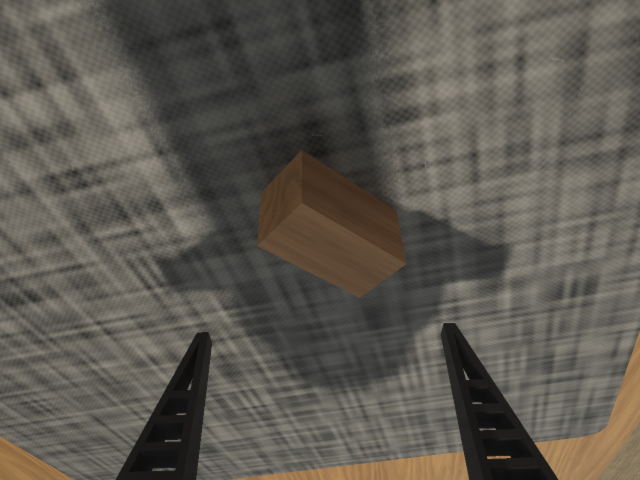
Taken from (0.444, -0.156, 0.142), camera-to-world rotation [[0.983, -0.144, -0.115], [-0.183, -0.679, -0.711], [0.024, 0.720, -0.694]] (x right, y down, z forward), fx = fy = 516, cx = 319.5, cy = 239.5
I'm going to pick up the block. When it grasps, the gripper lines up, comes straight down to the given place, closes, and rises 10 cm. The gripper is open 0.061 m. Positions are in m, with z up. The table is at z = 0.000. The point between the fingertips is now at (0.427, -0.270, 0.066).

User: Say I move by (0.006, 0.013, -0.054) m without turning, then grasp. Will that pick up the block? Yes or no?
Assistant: No
